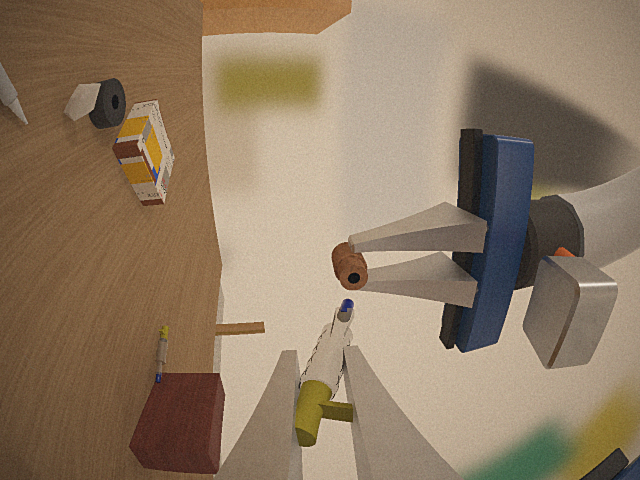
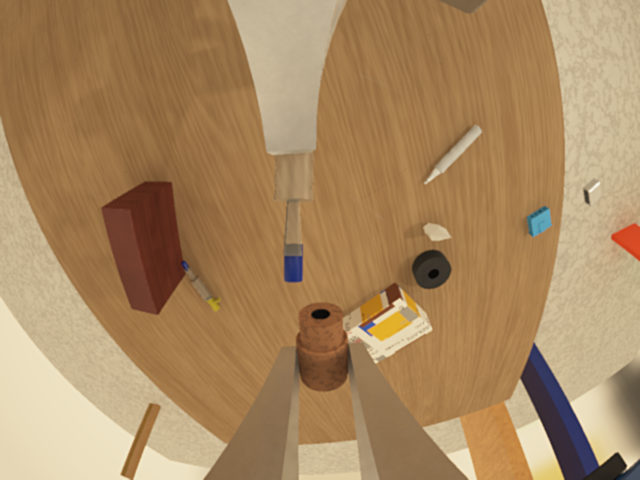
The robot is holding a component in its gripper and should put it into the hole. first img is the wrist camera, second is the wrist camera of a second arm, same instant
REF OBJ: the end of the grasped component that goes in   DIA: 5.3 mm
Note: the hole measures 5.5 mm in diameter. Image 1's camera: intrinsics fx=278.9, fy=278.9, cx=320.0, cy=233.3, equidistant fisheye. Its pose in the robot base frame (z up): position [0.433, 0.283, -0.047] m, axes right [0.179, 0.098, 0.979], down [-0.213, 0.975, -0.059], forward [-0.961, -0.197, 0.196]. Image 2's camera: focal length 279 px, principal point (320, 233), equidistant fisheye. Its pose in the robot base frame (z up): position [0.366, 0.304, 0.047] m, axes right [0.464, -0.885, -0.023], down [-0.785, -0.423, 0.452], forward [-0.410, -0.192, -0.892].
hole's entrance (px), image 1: (353, 278)
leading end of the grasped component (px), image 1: (348, 303)
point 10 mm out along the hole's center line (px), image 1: (357, 289)
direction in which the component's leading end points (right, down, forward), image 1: [0.25, -0.27, 0.93]
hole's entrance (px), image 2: (320, 314)
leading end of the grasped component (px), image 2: (293, 280)
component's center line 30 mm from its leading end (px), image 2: (293, 173)
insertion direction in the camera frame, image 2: [0.04, 0.95, 0.31]
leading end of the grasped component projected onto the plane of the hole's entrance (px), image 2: (296, 307)
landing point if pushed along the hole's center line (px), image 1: (345, 293)
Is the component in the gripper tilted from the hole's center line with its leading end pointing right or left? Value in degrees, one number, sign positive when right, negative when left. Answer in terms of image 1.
16
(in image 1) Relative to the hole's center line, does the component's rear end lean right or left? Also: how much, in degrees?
left, 16°
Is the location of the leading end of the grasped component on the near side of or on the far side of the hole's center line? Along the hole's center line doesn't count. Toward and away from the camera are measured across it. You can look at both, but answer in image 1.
far side
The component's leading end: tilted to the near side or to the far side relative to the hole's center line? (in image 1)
far side
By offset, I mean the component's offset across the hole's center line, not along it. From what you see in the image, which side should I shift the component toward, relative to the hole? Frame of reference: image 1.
The right
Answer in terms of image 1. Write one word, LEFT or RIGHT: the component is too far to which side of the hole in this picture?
LEFT
